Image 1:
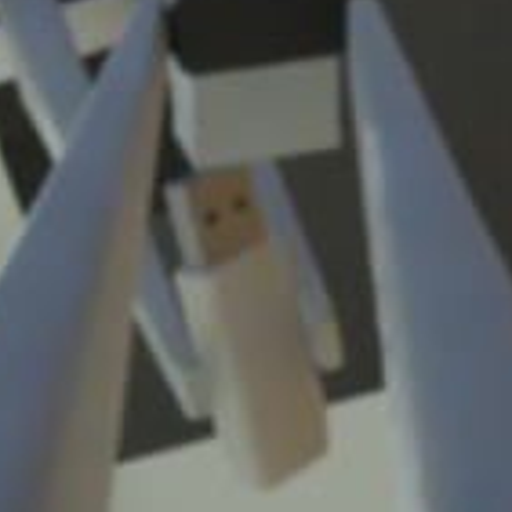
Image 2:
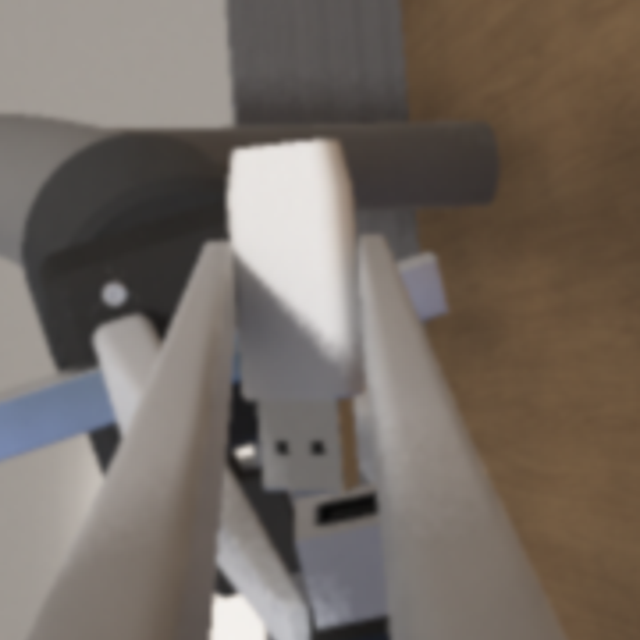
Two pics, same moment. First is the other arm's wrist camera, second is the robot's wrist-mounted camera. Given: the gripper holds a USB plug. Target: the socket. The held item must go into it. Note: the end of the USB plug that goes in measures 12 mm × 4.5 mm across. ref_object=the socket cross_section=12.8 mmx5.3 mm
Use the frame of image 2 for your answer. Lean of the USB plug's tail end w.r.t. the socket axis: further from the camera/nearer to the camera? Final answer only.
further
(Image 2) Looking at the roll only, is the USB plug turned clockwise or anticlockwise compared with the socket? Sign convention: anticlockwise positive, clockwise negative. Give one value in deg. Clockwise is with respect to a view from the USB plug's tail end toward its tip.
-27
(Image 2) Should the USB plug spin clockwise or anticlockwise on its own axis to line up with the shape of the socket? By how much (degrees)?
anticlockwise, 27°
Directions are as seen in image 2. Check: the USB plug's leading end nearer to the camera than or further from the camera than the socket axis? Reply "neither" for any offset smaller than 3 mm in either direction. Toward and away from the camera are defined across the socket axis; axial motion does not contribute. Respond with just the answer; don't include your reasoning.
nearer
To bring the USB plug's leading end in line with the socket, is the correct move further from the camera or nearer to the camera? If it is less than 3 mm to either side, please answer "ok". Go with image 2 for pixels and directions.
further
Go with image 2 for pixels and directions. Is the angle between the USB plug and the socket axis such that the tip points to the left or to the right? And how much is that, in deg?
left, 10°
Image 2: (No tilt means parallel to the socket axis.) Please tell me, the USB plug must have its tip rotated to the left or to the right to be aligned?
To the right.
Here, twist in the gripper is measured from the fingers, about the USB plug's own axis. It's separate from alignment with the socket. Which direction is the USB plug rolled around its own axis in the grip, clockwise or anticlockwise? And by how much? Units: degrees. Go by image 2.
clockwise, 29°
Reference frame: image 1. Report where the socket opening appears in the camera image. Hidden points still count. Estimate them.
[255, 139]
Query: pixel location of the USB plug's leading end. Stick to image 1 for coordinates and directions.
[205, 171]
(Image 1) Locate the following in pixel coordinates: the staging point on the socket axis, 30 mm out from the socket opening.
[263, 330]
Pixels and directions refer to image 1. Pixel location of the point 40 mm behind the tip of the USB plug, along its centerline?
[277, 437]
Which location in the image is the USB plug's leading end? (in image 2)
[311, 488]
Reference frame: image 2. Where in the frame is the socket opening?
[366, 505]
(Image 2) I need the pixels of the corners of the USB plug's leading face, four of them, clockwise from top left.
[263, 490], [281, 484], [361, 487], [344, 493]
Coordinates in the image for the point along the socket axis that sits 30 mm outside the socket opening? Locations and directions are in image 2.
[314, 296]
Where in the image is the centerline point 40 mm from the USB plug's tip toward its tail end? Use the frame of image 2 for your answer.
[288, 179]
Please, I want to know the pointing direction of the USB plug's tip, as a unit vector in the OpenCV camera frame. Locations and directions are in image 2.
[0.08, 1.00, -0.02]
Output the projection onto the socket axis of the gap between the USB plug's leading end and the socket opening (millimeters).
6.5 mm
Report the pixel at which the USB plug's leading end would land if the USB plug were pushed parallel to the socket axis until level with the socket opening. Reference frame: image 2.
[323, 534]
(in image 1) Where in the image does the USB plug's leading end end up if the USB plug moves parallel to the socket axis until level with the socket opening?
[203, 129]
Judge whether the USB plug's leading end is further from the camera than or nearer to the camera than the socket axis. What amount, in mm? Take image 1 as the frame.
further, 4.1 mm
